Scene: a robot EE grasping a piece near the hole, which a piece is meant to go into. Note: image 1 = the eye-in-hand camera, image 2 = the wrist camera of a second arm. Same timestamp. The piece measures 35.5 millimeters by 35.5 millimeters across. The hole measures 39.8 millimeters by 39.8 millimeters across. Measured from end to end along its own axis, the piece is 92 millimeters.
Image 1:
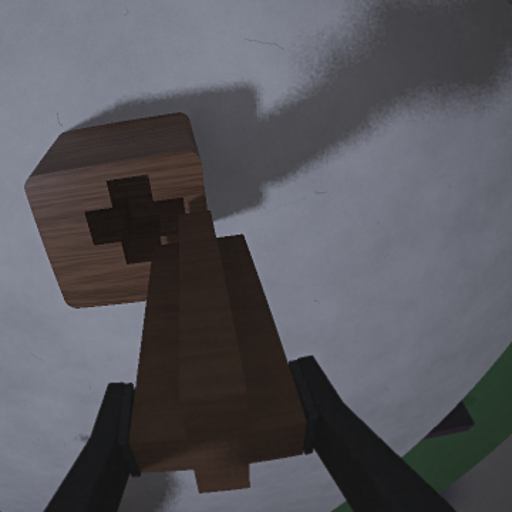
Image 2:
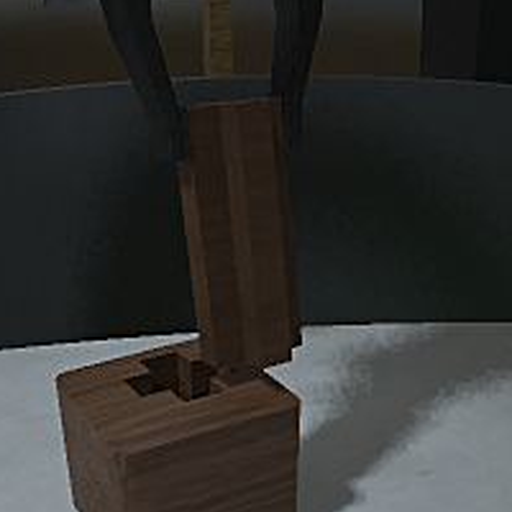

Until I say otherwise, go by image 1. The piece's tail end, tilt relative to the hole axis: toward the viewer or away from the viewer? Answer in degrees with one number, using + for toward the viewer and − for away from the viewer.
+8
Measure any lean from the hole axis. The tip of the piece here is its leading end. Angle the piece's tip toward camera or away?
toward
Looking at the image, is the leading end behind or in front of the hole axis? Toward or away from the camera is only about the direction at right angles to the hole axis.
behind
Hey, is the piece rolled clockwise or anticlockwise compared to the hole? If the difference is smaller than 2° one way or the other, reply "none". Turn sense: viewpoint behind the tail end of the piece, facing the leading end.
none
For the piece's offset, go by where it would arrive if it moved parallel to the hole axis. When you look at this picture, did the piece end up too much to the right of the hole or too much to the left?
right
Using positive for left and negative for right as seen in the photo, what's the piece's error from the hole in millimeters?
-24.7 mm
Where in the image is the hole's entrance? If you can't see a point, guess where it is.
(136, 222)
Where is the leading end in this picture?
(200, 253)
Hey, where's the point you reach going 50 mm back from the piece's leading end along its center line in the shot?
(208, 332)
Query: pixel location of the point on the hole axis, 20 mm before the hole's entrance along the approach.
(134, 250)
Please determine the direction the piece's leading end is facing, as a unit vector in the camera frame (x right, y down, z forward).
[0.02, -0.35, 0.94]
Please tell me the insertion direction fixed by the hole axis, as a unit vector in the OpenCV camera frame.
[-0.02, -0.47, 0.88]
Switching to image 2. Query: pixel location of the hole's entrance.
(180, 375)
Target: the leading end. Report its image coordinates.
(252, 352)
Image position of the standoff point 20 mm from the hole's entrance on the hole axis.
(177, 326)
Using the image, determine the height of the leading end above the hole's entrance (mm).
9.0 mm
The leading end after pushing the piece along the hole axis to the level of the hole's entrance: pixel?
(252, 374)
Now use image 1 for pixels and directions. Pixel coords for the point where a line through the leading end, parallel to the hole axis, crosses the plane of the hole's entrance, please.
(198, 241)
